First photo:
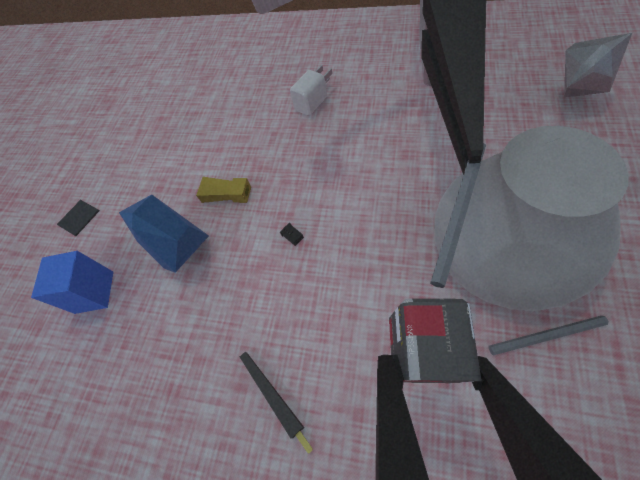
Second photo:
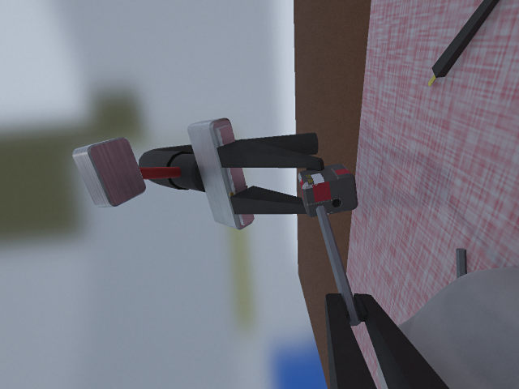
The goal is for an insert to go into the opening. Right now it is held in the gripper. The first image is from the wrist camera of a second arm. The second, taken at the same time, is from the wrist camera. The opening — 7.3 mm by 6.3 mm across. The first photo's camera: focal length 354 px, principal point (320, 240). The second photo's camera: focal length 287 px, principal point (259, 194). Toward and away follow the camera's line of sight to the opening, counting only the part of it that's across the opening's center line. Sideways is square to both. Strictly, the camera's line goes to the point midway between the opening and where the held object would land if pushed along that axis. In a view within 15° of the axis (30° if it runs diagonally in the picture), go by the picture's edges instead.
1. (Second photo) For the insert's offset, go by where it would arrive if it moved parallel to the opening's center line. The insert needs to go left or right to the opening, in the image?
Right
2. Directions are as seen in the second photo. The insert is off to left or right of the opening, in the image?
Left
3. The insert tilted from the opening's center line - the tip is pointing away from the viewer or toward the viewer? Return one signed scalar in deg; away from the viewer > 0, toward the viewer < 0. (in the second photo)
-21
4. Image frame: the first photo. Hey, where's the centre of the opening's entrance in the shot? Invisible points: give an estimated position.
(435, 309)
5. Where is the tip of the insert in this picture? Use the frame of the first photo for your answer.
(437, 284)
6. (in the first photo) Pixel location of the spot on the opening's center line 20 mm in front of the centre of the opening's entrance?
(431, 269)
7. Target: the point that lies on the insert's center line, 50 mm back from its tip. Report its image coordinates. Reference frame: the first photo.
(464, 195)
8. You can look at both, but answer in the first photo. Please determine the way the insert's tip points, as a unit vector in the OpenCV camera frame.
[-0.39, 0.86, -0.35]
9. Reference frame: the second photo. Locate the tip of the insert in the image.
(320, 208)
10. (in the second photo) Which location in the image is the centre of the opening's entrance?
(336, 203)
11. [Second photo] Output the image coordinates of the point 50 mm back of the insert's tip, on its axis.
(338, 268)
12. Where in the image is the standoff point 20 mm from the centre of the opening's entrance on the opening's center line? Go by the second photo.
(343, 214)
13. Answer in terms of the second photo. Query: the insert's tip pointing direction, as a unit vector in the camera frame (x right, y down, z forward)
[-0.05, -0.66, 0.75]
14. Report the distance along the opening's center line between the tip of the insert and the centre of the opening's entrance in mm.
8.3 mm
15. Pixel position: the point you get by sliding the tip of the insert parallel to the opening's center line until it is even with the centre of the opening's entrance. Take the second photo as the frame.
(318, 204)
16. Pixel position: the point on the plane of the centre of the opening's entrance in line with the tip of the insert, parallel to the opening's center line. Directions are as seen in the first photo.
(439, 302)
